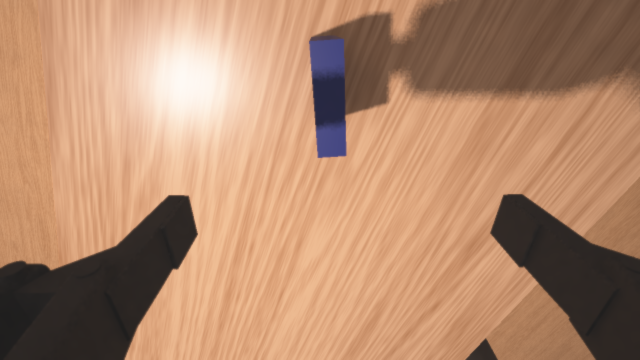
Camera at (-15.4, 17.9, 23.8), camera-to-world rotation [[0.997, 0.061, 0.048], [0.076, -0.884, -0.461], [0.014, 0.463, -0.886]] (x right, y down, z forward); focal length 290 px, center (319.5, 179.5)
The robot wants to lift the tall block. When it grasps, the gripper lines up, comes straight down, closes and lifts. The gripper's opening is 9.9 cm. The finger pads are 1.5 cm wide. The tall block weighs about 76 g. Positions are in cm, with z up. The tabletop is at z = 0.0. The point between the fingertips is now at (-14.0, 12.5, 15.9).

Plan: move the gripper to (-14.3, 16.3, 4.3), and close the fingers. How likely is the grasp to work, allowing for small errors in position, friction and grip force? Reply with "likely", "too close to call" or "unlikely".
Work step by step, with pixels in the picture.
Open fingertips: (251, 57) and (410, 57)
Their height above the table: 4.3 cm
Way in: clear.
The fingers overlap it by 3.9 cm from their tips.
Width at the pads: 1.6 cm
Once gripped, the pads press on it head-on.
Weight: about 76 g
Center of mass: (326, 89), 2.0 cm horizontally from the middle of where it's gripped
The pads can hold that.
Answer: likely

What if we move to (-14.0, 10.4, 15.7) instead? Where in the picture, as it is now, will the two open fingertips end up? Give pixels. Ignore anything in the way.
(203, 260) and (472, 259)

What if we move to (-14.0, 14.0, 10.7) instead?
(231, 125) and (445, 125)

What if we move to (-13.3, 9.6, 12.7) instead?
(242, 230) and (451, 229)

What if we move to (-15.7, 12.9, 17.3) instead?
(111, 230) and (471, 229)
